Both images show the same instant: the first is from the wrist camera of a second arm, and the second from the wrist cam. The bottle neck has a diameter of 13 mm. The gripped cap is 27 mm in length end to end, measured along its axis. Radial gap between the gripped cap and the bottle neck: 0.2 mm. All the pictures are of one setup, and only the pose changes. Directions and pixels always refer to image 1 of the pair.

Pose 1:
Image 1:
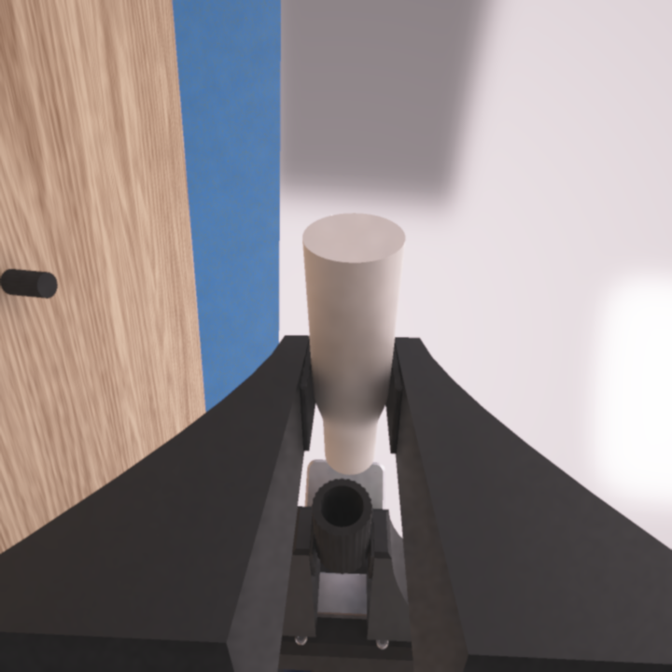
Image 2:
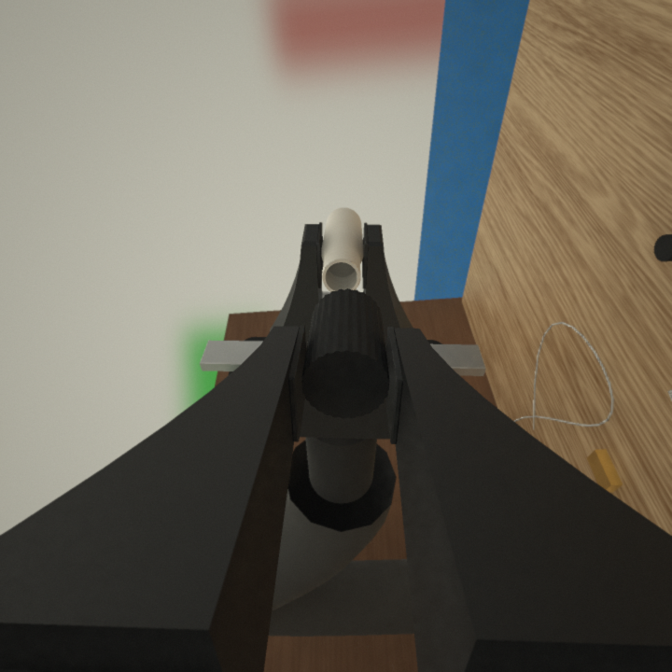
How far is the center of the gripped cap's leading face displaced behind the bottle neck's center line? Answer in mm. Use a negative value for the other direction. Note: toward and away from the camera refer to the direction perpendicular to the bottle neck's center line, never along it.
0.5

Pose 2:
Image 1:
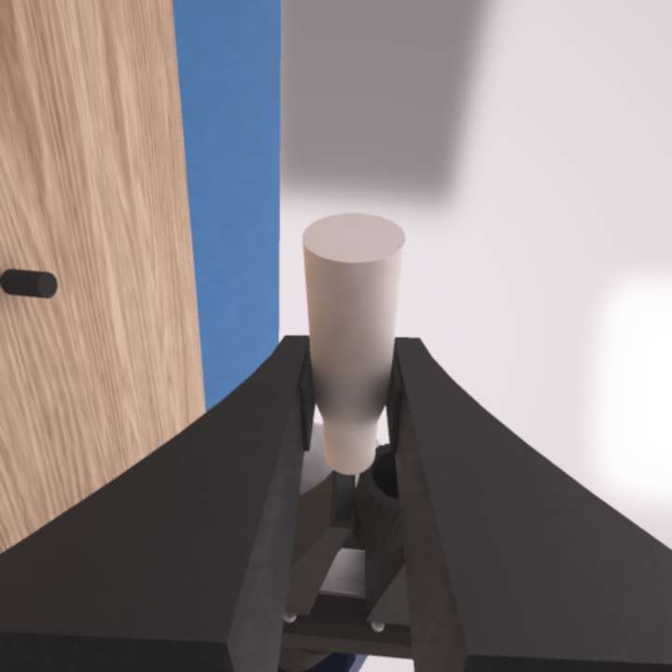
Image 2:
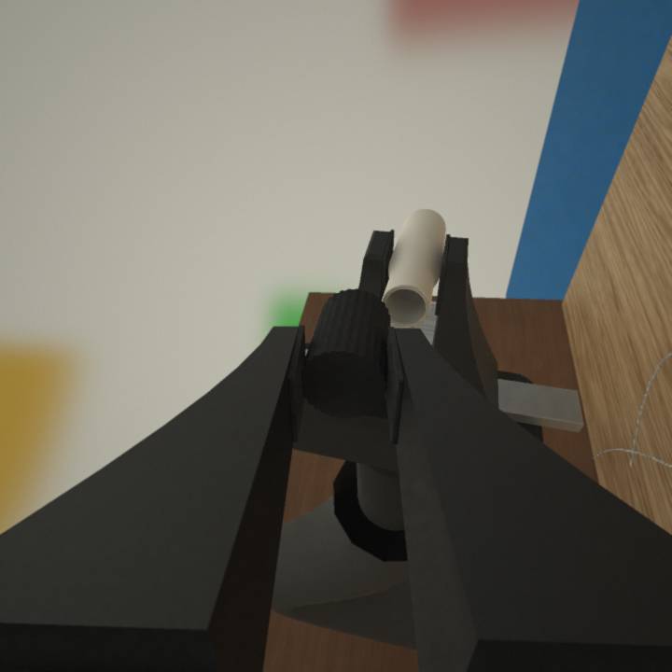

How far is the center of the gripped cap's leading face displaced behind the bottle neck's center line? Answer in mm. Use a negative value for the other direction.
-1.8
